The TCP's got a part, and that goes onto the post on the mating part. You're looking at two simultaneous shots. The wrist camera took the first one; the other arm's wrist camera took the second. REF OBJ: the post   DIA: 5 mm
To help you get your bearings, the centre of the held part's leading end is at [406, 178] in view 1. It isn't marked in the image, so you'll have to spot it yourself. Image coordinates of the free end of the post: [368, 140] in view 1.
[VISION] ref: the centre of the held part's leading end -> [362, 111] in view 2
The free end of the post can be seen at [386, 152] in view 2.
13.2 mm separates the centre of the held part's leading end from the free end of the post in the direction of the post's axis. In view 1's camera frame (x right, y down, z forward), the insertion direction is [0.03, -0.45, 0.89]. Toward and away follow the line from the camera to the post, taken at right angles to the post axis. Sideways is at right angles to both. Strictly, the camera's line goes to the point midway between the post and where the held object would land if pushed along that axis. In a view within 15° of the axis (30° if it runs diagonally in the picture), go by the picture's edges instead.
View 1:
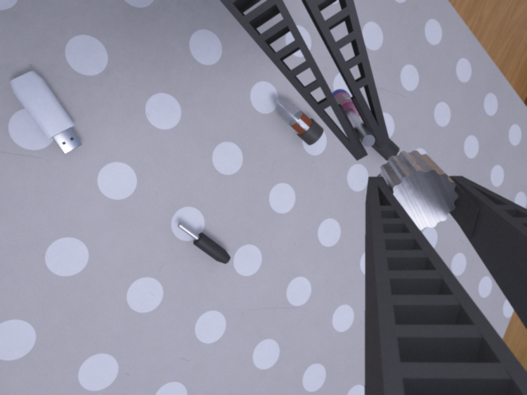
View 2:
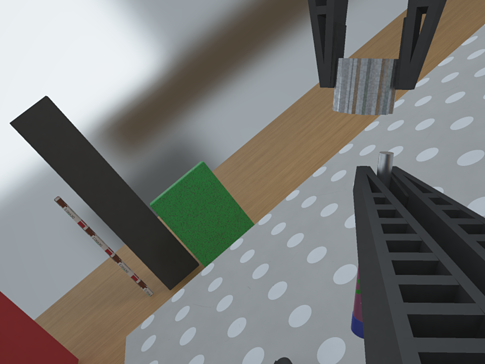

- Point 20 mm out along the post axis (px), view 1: [380, 158]
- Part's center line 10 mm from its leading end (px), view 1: [414, 189]
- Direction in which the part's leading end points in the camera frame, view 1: [0.05, -0.44, 0.90]
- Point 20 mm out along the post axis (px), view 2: [393, 96]
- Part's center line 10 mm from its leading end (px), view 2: [365, 84]
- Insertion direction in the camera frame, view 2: [0.00, 0.95, 0.31]
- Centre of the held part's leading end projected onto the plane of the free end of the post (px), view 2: [358, 144]
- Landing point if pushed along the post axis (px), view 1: [397, 166]

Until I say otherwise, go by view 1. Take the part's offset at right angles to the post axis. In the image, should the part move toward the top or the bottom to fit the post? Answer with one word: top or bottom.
top

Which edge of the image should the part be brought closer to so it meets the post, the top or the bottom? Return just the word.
top
